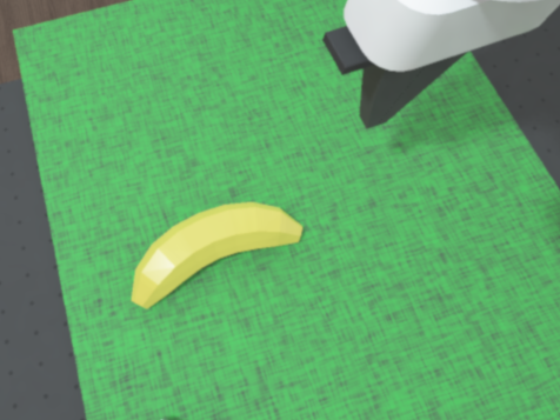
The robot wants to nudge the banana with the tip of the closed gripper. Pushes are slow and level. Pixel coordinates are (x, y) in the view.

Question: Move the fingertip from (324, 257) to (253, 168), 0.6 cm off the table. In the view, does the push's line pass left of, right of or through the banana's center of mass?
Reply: Right of it

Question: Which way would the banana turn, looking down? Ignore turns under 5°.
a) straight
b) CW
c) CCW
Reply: c
